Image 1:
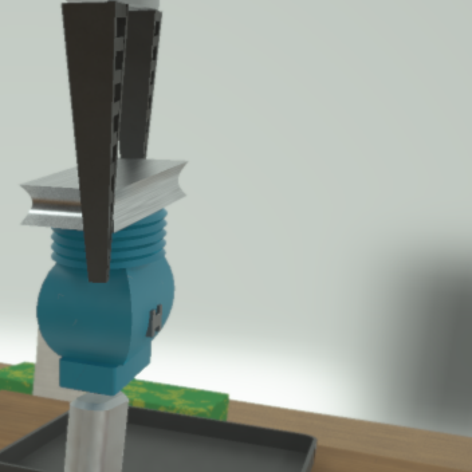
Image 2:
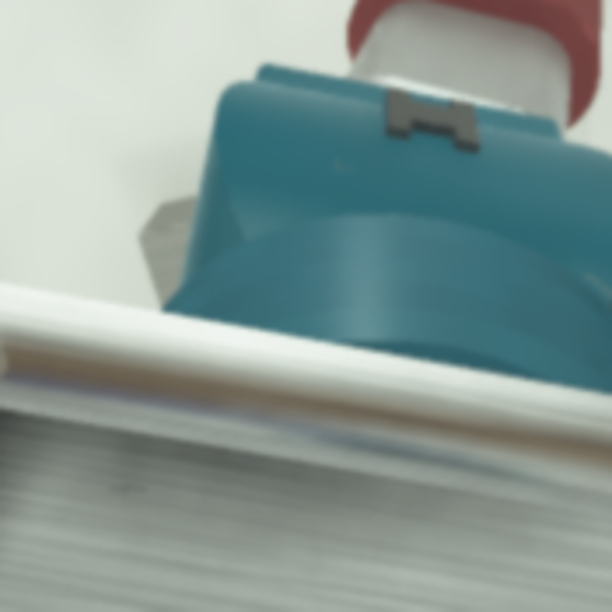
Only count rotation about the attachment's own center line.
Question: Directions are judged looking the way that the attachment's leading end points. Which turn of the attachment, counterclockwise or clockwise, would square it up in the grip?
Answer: counterclockwise
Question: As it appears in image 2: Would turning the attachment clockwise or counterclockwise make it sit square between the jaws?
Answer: counterclockwise
